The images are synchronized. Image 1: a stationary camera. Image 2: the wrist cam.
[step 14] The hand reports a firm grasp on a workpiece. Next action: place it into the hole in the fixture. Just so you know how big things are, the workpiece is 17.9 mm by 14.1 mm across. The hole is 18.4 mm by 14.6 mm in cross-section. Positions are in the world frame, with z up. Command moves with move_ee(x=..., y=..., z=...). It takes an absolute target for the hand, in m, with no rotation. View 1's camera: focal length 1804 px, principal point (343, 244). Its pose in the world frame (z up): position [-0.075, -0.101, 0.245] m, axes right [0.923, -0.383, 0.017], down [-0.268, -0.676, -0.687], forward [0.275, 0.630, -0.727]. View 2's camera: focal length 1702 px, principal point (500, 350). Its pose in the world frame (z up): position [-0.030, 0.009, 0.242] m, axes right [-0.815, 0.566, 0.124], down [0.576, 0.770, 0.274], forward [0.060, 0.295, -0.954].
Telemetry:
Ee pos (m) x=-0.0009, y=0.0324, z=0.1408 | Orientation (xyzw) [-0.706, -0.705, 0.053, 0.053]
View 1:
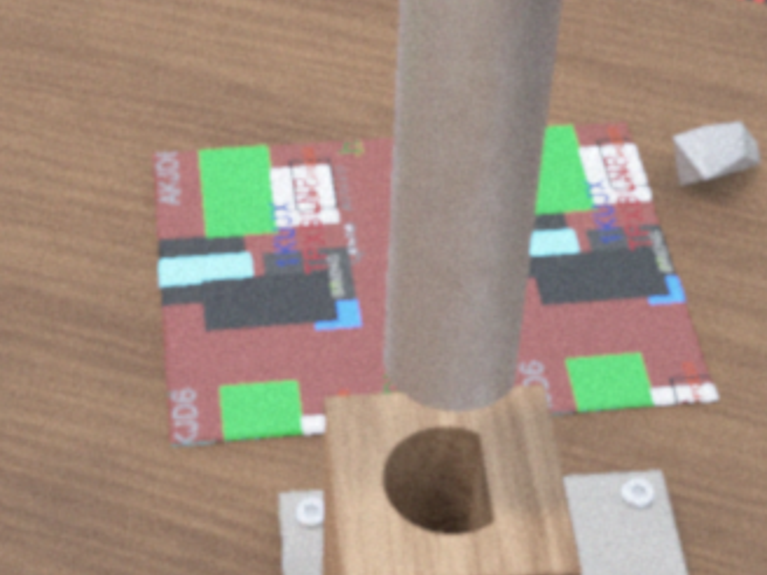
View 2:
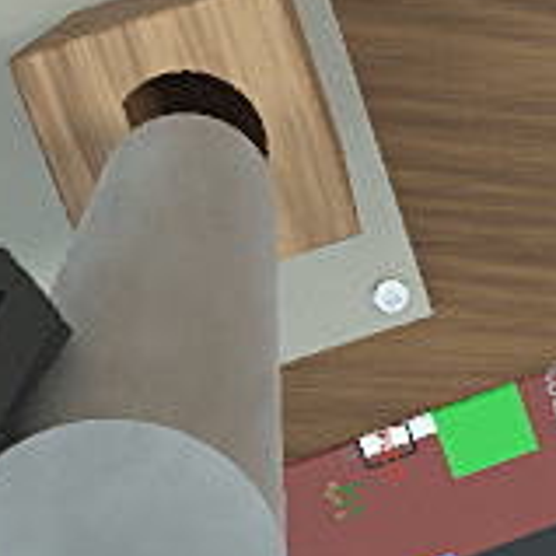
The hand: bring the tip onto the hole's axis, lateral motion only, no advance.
move_ee(x=-0.0007, y=0.0308, z=0.1408)
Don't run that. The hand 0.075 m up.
move_ee(x=-0.0009, y=0.0324, z=0.2158)
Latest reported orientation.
[-0.706, -0.705, 0.053, 0.053]
